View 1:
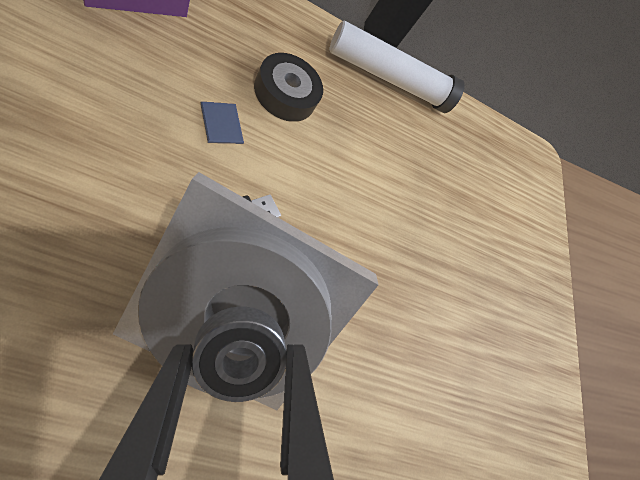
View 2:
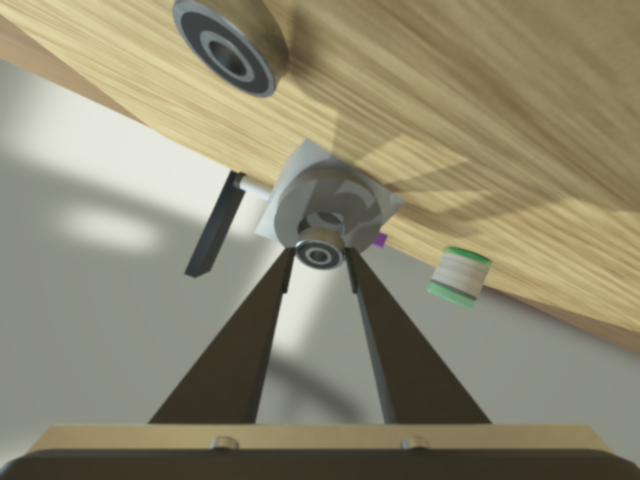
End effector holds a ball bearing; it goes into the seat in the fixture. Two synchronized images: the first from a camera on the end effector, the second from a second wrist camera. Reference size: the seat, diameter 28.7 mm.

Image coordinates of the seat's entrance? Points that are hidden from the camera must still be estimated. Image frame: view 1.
(246, 322)
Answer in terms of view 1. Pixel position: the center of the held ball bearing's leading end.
(240, 346)
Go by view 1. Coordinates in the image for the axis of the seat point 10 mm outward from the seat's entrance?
(241, 340)
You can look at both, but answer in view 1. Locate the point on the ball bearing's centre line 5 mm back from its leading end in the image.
(240, 355)
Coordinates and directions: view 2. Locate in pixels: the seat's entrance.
(320, 231)
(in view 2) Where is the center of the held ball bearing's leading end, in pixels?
(321, 244)
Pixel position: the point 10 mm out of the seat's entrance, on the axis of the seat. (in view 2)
(321, 241)
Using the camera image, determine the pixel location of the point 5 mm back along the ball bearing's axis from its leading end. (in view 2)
(319, 250)
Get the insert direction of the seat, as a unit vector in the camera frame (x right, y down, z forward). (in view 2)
[-0.02, -0.67, 0.75]
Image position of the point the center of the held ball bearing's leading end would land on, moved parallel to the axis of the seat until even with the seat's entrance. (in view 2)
(320, 230)
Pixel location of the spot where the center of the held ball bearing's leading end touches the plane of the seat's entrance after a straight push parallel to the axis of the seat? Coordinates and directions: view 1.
(246, 322)
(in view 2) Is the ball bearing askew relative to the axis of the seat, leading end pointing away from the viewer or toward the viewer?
Toward
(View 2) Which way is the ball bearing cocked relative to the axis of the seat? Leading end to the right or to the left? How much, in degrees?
Right, 12°
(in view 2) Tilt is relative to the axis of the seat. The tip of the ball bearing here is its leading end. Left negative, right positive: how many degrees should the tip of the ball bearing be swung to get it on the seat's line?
-12°
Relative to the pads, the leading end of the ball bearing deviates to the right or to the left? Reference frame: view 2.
Right
